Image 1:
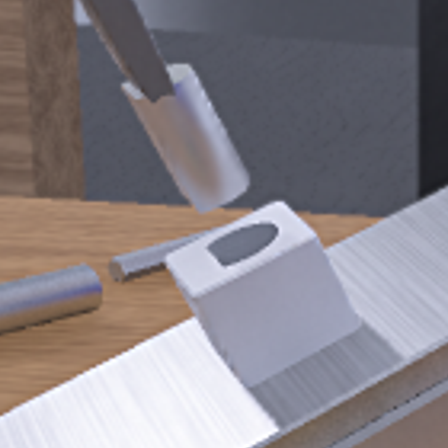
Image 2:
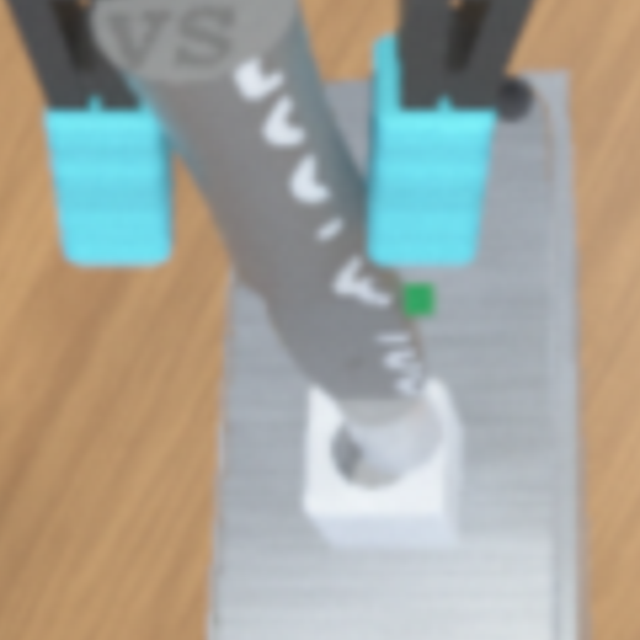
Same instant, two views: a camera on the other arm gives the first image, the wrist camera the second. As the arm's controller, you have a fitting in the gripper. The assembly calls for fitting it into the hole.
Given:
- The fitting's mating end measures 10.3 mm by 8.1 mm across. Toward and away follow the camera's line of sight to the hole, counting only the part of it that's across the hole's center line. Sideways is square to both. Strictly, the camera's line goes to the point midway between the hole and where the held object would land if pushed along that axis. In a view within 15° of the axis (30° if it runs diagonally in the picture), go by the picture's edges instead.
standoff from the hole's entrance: 0.63 cm
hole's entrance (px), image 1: x=238, y=245
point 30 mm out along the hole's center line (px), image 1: x=130, y=48
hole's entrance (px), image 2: x=374, y=446
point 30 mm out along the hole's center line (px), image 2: x=326, y=360
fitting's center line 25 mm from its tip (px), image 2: x=364, y=359

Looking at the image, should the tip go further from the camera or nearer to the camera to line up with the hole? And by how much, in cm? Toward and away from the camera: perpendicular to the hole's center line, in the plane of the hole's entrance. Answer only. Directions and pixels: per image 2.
0.25 cm further
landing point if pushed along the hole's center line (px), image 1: x=234, y=234

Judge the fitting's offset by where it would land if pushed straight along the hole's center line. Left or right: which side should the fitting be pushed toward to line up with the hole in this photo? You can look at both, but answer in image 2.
left

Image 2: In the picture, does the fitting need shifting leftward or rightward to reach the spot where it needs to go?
It needs shifting leftward.
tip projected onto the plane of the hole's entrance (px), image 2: x=408, y=450
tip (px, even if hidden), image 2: x=400, y=434
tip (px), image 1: x=213, y=195
